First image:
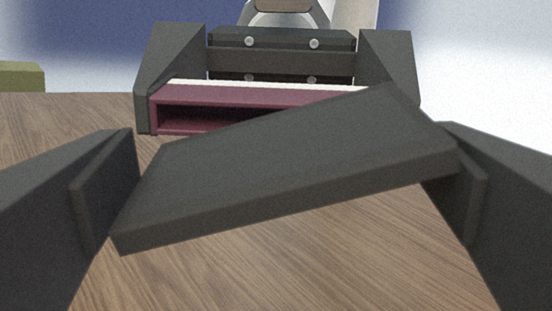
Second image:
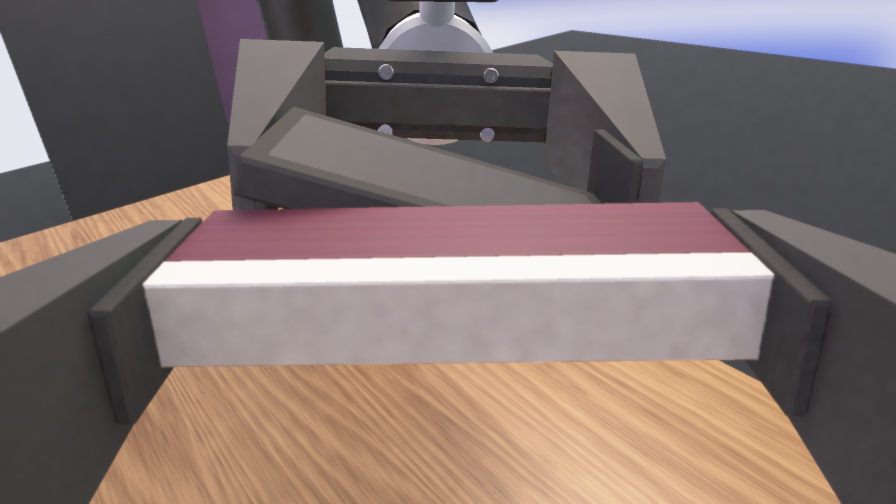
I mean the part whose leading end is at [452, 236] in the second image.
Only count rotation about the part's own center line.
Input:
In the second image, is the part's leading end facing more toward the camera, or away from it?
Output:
toward
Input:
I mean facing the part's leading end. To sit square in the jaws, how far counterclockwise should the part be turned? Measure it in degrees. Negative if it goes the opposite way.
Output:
+14.5
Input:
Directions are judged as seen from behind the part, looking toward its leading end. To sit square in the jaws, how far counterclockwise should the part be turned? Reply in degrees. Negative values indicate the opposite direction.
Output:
-14.5
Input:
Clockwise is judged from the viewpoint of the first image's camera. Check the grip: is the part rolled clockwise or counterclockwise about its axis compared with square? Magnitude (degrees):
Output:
counterclockwise, 14.5°
